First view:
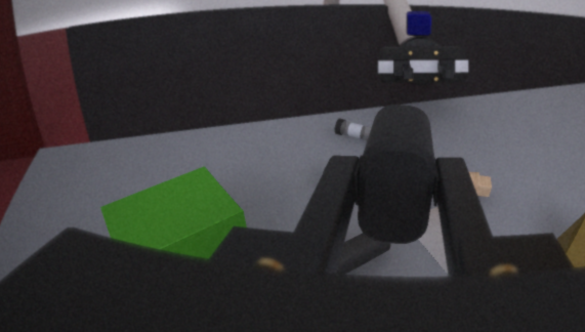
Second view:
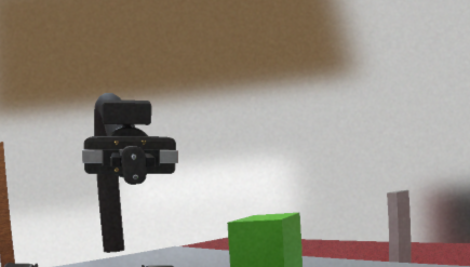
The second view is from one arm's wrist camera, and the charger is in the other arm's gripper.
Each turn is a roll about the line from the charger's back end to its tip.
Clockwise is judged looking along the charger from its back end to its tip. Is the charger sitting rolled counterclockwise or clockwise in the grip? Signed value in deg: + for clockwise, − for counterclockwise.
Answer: +5
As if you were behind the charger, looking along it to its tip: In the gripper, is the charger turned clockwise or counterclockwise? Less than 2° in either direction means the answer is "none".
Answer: Clockwise
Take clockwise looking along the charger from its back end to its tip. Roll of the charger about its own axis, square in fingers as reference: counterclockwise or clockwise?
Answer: Clockwise
